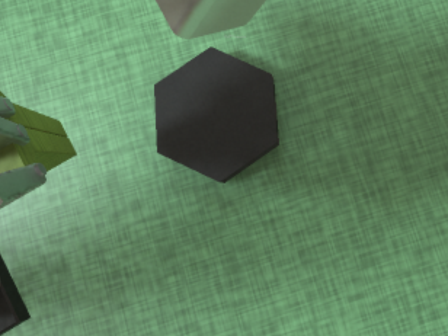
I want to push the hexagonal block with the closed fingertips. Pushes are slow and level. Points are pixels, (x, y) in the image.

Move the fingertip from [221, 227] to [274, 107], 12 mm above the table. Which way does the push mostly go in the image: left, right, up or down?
up

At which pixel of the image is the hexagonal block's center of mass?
[217, 115]

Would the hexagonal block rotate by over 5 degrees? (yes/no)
yes
